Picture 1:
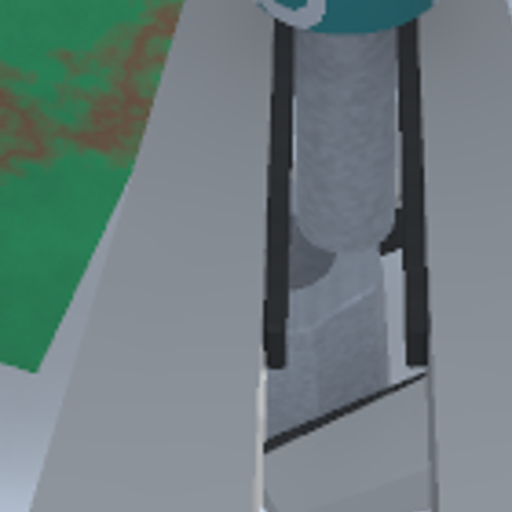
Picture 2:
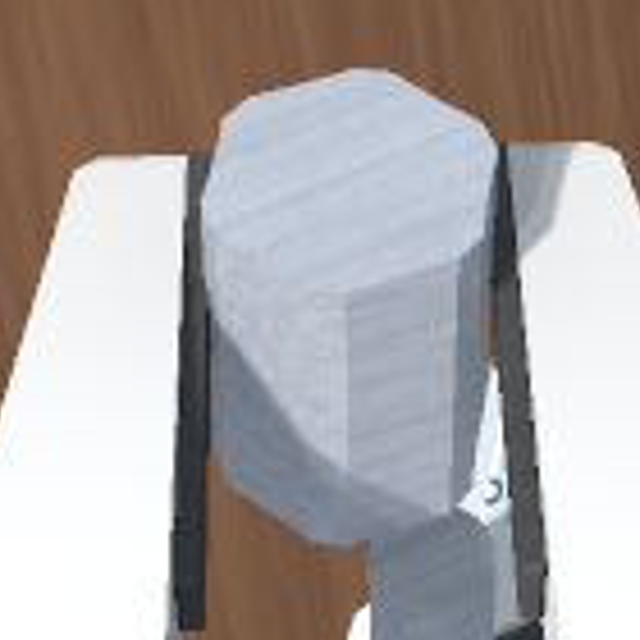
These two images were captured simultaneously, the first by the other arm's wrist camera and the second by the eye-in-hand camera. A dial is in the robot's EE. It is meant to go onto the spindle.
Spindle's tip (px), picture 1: (345,215)
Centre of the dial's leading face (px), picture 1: (287,251)
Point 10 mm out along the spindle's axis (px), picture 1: (345,301)
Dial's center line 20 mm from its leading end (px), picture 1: (303,407)
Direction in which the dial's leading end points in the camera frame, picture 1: [-0.03, -0.75, -0.66]
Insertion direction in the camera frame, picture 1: [0.02, -0.76, -0.65]
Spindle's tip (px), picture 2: (432,553)
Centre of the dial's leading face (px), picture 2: (352,434)
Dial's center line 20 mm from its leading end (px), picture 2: (350,186)
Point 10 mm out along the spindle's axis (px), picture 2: (432,437)
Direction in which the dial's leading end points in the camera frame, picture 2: [-0.01, 0.73, 0.69]
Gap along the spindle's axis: 7.1 mm
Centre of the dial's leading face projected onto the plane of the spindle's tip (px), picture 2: (354,516)
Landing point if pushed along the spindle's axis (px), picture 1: (285,189)

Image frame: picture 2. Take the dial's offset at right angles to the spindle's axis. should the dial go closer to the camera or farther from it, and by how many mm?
closer to the camera, 2.7 mm

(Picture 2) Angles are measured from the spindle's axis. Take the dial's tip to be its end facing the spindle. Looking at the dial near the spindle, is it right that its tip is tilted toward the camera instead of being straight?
No

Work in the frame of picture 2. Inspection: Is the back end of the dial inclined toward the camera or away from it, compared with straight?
The back end is inclined 2.6° toward the camera.

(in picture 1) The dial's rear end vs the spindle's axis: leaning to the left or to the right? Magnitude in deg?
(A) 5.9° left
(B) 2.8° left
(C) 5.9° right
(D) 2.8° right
D

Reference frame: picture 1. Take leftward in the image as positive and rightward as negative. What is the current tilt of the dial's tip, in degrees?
2.8°
